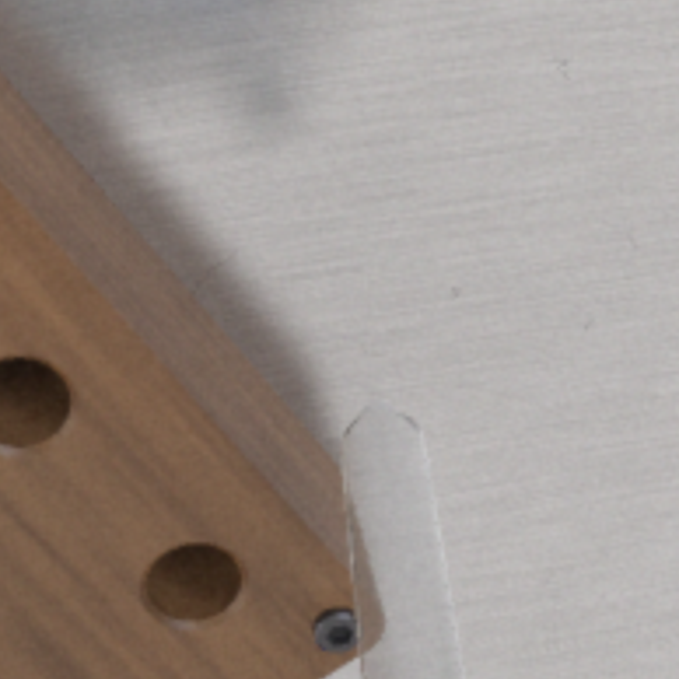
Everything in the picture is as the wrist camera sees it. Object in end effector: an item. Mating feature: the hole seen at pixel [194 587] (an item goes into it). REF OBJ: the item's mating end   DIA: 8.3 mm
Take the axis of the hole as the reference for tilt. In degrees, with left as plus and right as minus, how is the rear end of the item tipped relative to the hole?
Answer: +5.6°
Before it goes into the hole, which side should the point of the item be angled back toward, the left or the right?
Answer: It should be angled back toward the left.
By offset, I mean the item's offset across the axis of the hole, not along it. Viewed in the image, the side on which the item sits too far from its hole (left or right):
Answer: Right
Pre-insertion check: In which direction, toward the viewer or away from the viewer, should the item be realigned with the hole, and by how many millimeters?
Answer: Away from the viewer, 24.1 mm
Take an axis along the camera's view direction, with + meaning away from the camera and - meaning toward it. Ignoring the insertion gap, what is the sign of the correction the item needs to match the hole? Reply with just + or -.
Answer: +
